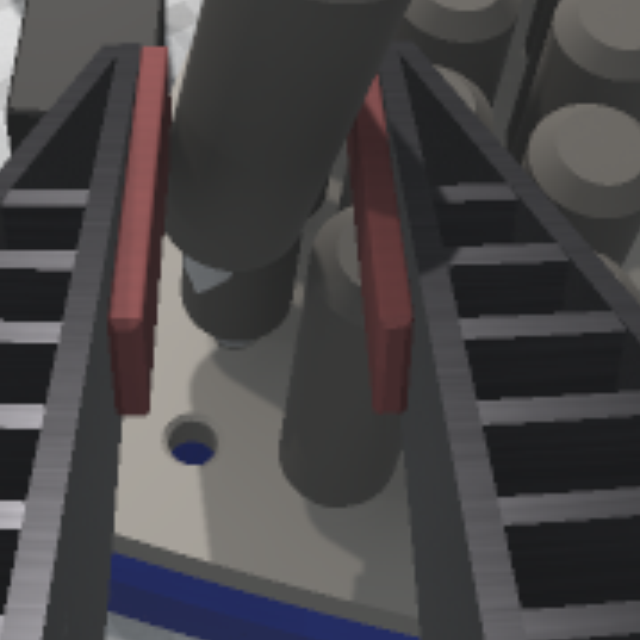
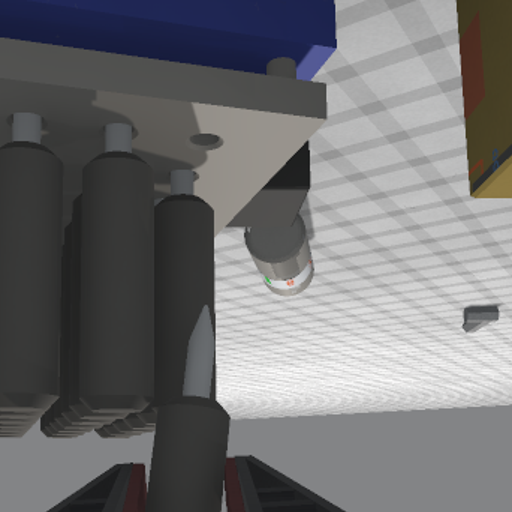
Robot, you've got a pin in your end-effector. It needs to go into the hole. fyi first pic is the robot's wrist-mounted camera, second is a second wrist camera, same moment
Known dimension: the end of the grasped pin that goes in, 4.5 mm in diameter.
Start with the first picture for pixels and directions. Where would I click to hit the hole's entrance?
(193, 440)

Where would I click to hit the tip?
(198, 289)

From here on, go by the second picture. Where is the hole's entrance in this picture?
(204, 142)

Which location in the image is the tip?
(206, 305)

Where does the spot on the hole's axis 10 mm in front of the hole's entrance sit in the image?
(205, 196)

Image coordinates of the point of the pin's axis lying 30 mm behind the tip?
(186, 479)

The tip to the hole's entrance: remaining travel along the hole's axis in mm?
29 mm

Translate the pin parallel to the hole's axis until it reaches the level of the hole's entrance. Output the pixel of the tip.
(204, 149)

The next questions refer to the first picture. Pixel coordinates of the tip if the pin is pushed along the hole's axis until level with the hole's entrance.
(194, 418)

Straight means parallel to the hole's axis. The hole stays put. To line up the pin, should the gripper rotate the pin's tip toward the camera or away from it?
Rotate the tip 8° toward the camera.

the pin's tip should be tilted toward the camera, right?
yes

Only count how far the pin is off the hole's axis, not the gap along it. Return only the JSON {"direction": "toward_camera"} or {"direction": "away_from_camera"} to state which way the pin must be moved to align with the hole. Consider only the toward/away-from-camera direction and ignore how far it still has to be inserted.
{"direction": "toward_camera"}

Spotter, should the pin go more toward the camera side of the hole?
Yes

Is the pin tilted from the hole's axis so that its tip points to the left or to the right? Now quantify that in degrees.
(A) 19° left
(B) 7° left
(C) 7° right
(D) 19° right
B

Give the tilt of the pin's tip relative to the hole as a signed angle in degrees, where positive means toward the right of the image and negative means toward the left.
-7°
